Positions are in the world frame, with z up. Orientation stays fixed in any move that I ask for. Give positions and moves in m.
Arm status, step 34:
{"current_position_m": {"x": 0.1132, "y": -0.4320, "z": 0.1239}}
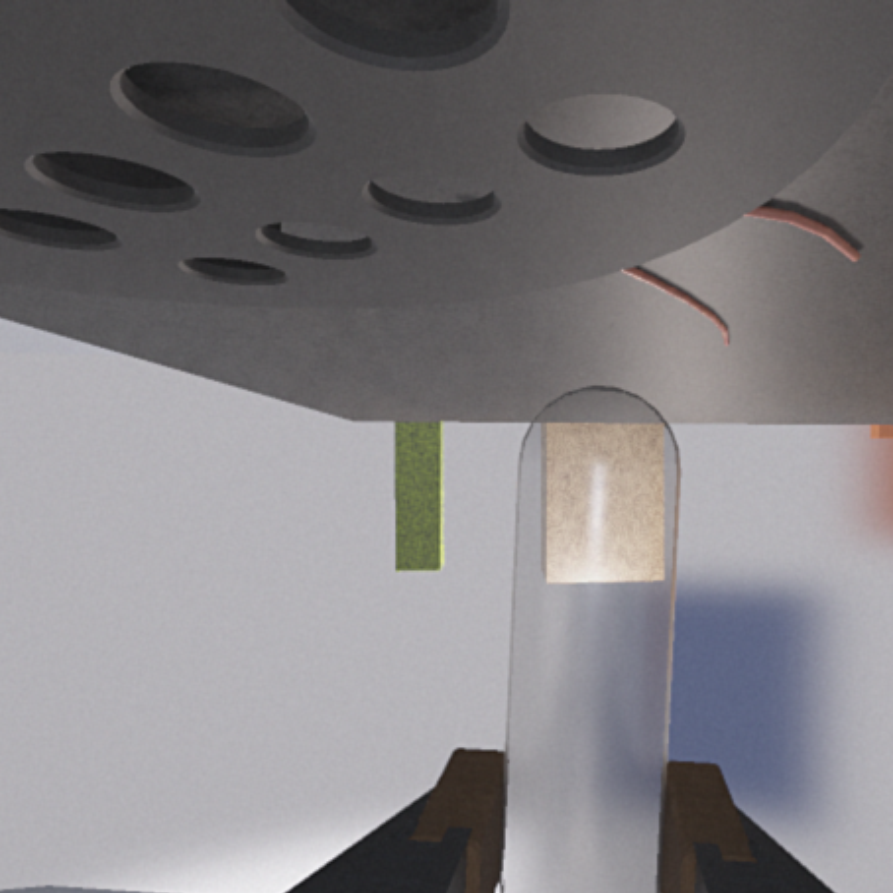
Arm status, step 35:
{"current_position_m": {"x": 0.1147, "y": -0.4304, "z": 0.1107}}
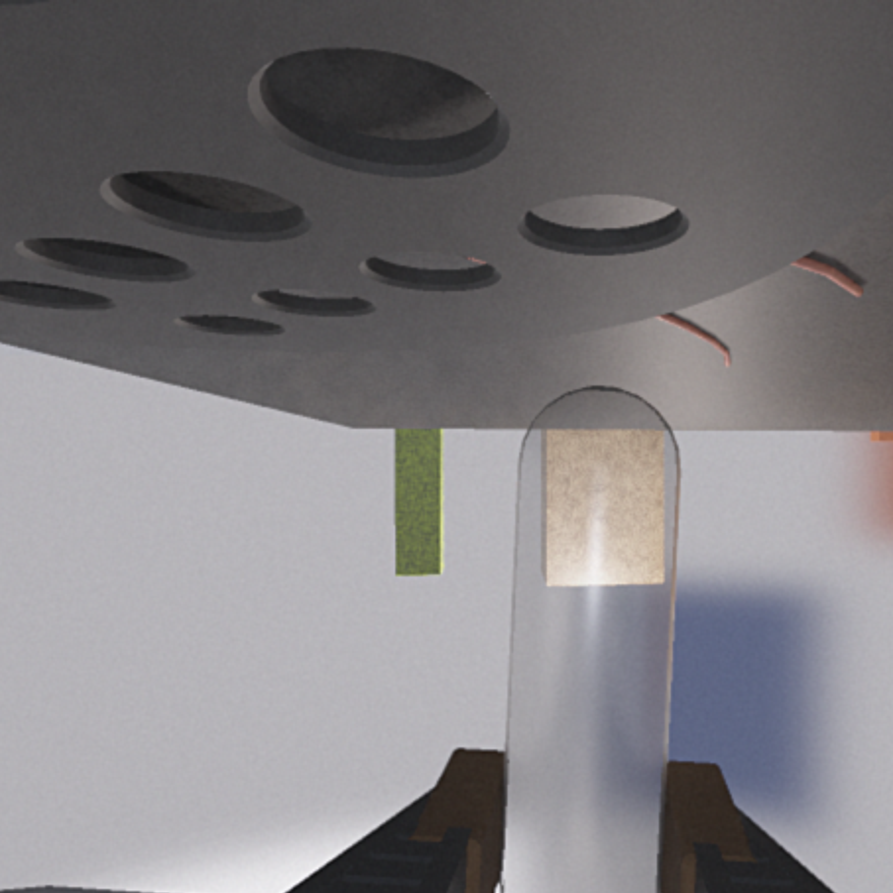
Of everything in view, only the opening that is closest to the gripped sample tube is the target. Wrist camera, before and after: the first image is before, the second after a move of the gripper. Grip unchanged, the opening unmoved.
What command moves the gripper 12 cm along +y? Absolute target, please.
{"x": 0.1147, "y": -0.3104, "z": 0.1107}
